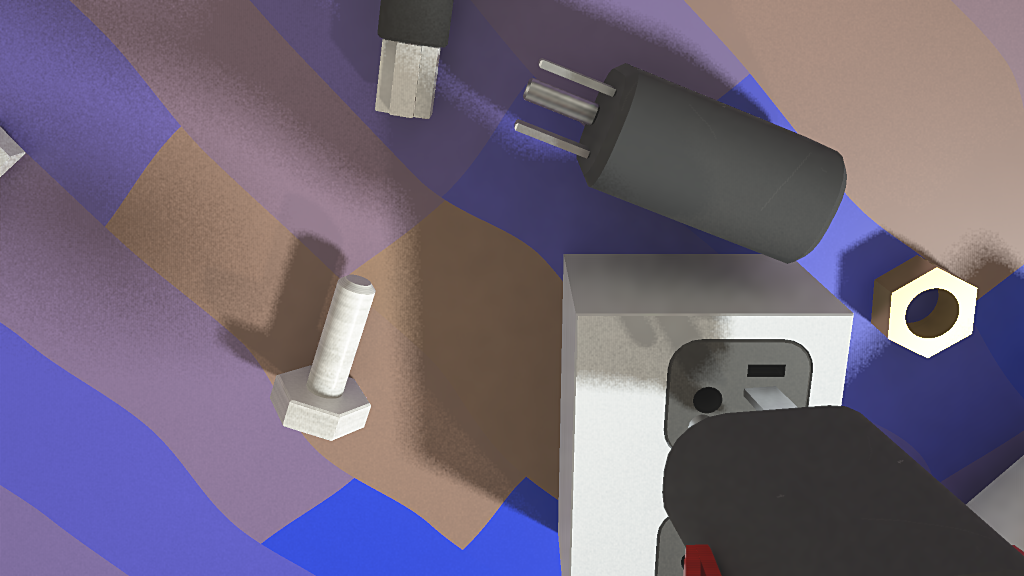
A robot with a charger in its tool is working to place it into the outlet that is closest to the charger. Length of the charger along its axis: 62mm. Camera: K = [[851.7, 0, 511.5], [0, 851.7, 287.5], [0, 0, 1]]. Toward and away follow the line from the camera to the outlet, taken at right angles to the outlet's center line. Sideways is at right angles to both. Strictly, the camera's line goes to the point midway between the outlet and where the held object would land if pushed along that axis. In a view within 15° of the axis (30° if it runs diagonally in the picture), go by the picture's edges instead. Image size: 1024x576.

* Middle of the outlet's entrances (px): (737, 400)
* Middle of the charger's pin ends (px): (729, 422)
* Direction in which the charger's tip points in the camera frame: [-0.16, -0.33, 0.93]
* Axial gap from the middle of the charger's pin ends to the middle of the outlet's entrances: 0.0087 m
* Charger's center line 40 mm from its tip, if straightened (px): (797, 552)
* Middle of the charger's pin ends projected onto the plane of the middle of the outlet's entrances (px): (719, 401)
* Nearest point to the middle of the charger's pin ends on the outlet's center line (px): (748, 420)
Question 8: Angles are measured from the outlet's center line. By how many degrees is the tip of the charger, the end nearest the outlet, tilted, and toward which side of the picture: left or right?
7° to the left
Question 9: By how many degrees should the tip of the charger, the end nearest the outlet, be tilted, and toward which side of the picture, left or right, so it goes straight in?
7° to the right
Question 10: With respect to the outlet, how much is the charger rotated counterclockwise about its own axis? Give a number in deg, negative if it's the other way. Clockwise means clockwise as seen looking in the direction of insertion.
0
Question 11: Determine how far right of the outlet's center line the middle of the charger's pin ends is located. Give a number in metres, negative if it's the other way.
-0.0033
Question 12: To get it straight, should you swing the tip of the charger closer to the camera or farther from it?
farther
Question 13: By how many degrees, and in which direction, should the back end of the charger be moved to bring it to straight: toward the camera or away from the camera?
5°, toward the camera
